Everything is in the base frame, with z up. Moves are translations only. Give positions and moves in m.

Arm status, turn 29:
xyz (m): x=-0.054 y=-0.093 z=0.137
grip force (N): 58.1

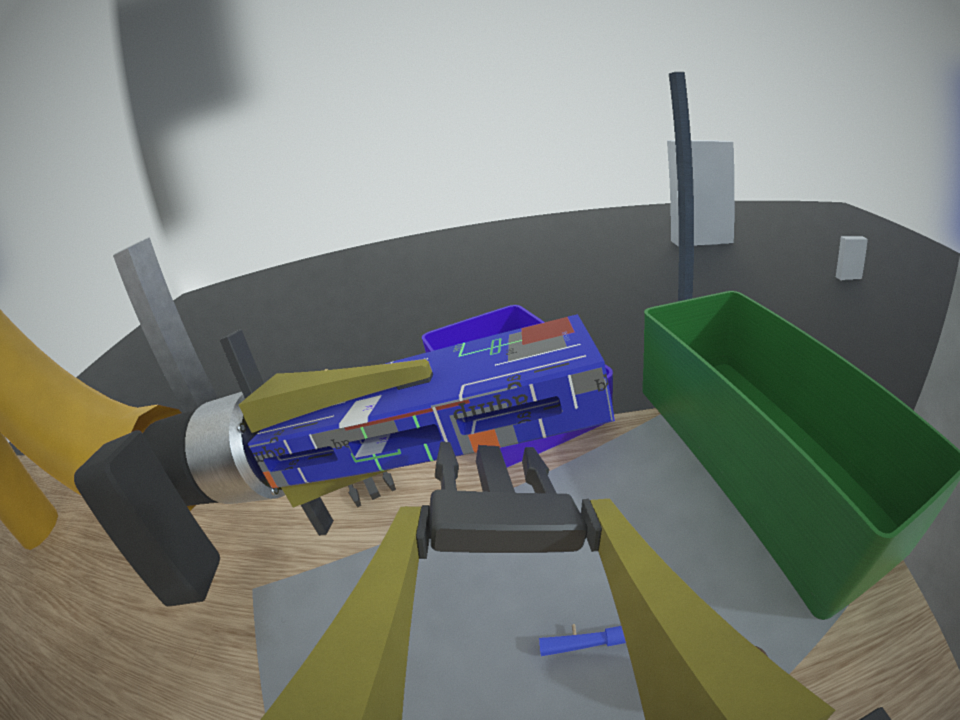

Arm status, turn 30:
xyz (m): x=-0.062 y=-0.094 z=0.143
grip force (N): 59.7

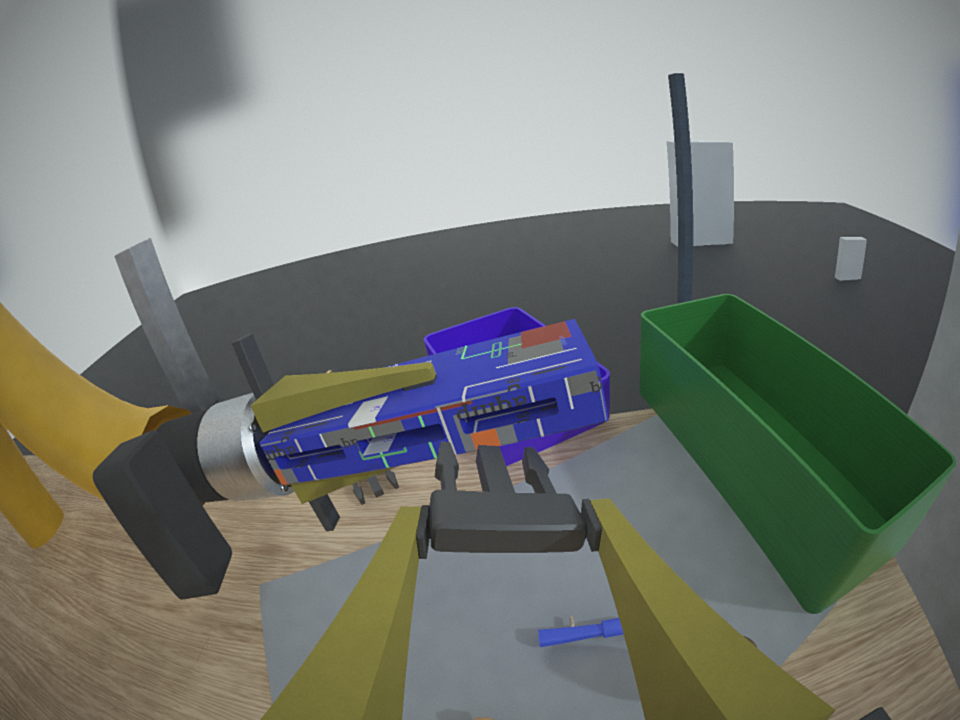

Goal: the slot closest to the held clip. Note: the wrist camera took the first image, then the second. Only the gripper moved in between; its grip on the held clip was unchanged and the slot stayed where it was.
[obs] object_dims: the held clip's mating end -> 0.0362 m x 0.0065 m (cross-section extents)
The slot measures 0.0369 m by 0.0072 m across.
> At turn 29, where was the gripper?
x=-0.054 y=-0.093 z=0.137
